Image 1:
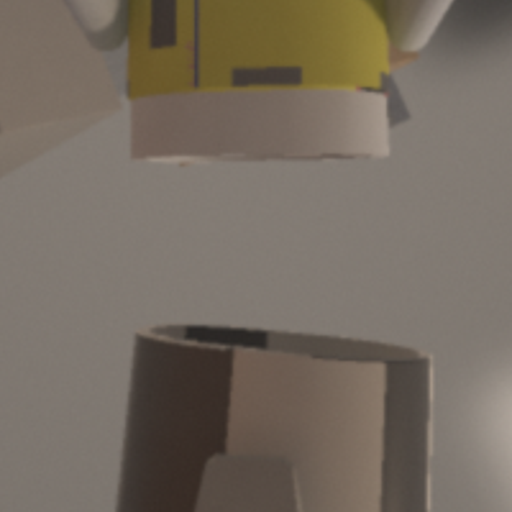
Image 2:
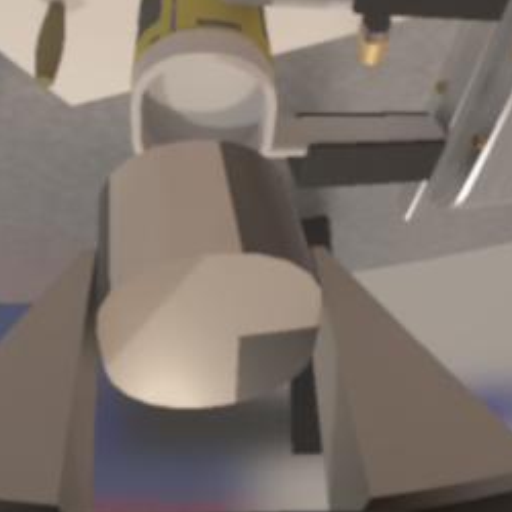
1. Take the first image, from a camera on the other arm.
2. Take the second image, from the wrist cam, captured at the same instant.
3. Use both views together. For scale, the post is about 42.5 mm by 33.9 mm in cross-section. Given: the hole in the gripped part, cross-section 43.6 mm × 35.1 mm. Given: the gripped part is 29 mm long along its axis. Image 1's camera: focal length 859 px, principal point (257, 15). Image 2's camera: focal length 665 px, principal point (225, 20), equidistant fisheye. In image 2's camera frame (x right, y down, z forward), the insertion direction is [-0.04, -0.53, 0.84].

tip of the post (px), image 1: (259, 158)
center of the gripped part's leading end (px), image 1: (283, 340)
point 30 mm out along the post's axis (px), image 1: (263, 348)
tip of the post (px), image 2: (203, 126)
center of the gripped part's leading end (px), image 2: (194, 229)
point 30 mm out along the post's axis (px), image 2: (206, 222)
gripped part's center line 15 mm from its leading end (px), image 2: (202, 283)
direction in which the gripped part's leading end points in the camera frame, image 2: [-0.14, -0.46, 0.88]
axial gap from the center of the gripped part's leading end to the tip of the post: 29 mm
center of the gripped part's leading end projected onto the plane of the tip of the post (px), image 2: (193, 135)
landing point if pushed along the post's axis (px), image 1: (279, 158)
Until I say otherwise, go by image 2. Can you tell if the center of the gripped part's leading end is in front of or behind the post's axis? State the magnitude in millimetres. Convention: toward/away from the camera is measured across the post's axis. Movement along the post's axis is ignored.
3 mm behind
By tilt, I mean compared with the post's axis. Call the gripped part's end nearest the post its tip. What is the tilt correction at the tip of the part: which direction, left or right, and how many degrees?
Right, 5°
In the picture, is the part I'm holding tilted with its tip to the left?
Yes
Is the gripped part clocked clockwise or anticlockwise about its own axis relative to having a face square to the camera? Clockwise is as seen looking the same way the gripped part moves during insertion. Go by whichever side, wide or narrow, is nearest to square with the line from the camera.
clockwise
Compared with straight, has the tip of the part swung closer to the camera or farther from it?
farther
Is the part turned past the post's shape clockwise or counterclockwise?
counterclockwise
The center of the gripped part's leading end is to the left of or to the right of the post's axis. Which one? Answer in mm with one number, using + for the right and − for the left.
-2
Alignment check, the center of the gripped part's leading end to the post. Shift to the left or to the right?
right
